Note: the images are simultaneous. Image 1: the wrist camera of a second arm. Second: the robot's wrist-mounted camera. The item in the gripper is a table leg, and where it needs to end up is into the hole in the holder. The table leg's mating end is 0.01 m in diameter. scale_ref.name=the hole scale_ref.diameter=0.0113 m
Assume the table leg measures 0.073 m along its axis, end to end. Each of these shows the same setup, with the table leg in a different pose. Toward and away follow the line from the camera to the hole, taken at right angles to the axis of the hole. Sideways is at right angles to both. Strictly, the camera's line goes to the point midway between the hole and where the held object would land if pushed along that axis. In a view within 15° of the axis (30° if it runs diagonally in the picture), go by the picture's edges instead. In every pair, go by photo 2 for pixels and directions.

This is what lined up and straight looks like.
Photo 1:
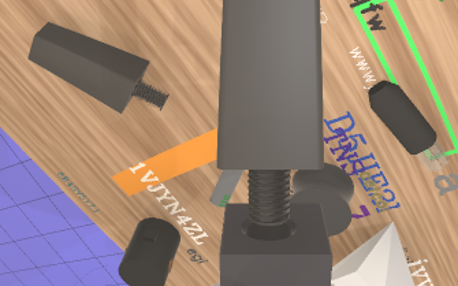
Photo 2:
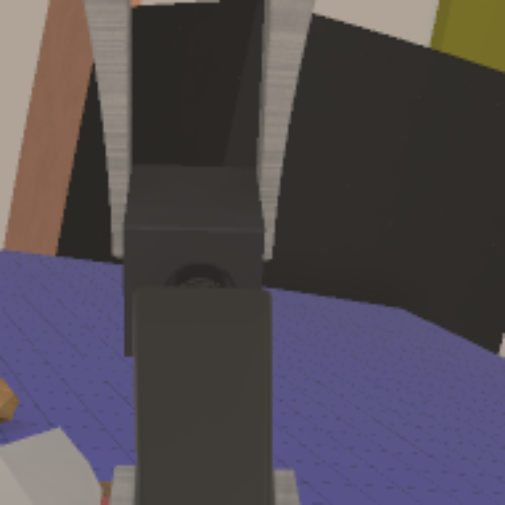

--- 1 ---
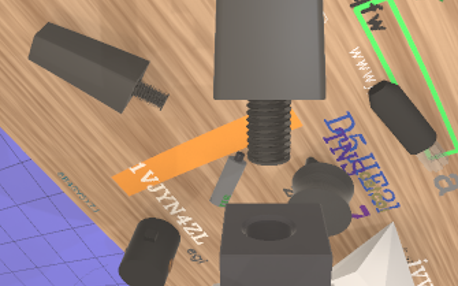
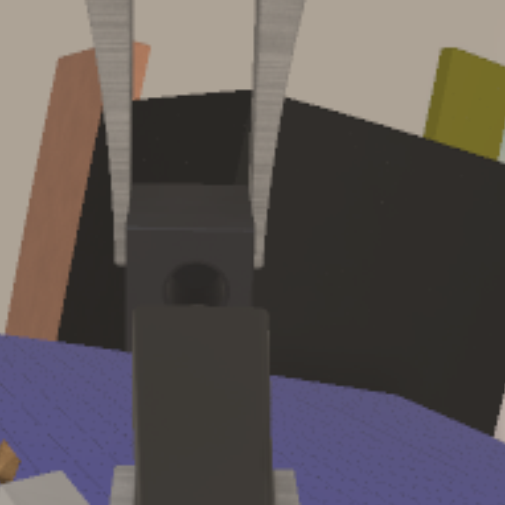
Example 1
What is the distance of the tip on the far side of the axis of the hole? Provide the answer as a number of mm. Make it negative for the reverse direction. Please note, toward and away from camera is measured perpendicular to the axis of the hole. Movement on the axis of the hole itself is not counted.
0.1
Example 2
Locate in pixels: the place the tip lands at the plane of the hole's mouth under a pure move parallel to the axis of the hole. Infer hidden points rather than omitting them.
[196, 292]
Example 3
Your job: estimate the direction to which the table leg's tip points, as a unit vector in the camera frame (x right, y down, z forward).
[0.00, -0.51, 0.86]

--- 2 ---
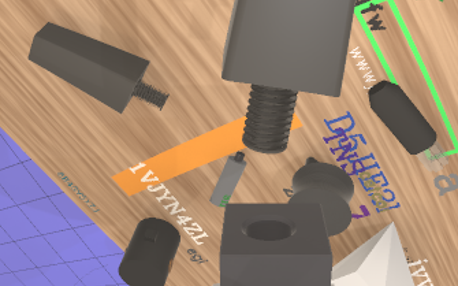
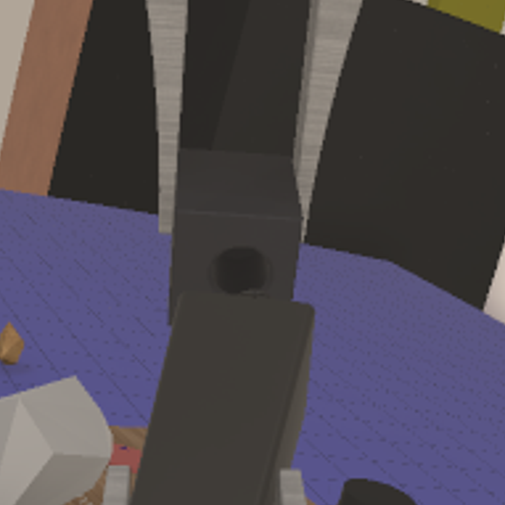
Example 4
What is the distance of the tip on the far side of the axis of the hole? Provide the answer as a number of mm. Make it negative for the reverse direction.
-4.4
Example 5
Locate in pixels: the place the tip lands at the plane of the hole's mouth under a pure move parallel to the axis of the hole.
[249, 254]
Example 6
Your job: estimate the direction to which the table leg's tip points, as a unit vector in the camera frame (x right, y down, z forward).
[0.17, -0.55, 0.82]

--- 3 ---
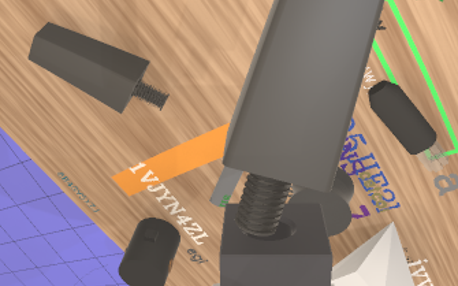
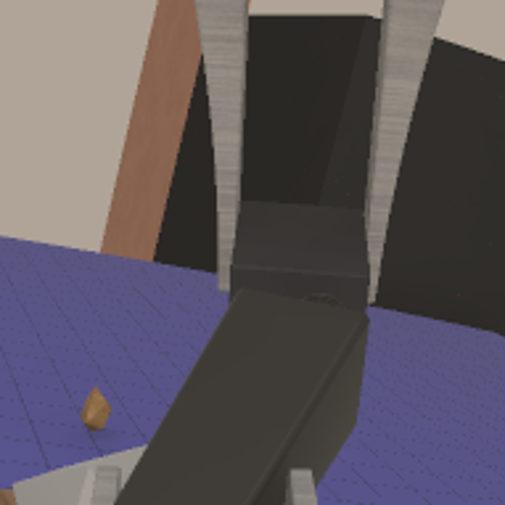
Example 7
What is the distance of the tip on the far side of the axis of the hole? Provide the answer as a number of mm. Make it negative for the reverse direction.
-5.9
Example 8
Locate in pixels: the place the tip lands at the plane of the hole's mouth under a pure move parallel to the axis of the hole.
[323, 307]
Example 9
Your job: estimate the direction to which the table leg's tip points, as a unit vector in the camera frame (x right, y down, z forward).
[0.37, -0.54, 0.76]

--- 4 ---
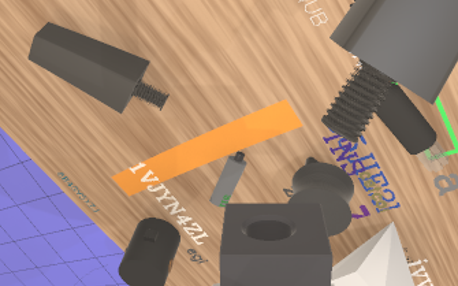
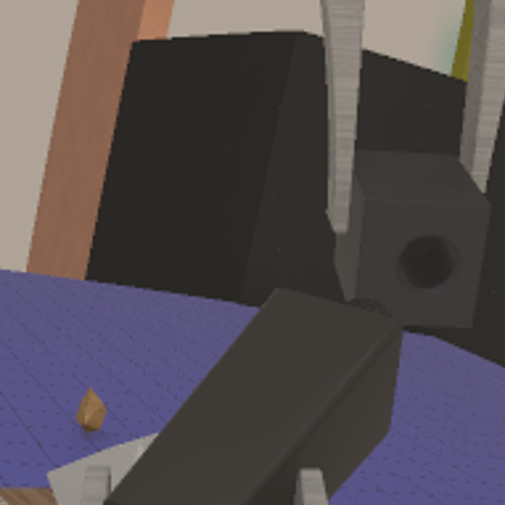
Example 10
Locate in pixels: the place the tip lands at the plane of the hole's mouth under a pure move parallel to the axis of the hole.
[351, 265]
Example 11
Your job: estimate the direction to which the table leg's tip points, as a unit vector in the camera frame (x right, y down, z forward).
[0.49, -0.52, 0.70]

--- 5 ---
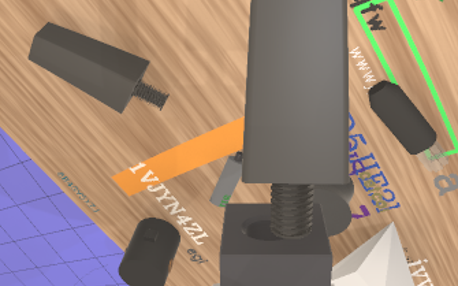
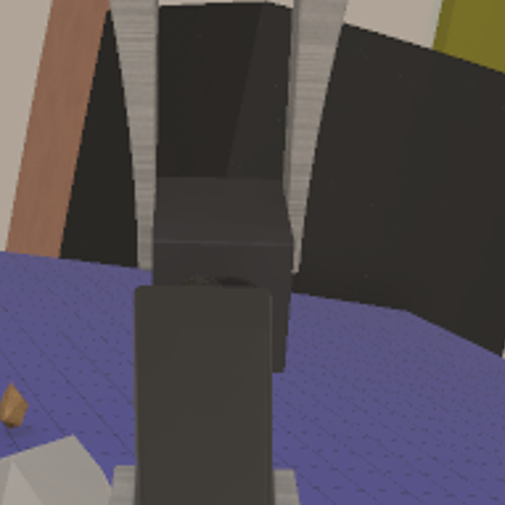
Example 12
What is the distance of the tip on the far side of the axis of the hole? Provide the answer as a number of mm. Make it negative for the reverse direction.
-2.2
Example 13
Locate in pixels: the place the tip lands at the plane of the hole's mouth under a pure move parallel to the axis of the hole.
[200, 298]
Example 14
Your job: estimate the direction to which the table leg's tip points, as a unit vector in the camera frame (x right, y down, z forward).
[0.01, -0.60, 0.80]
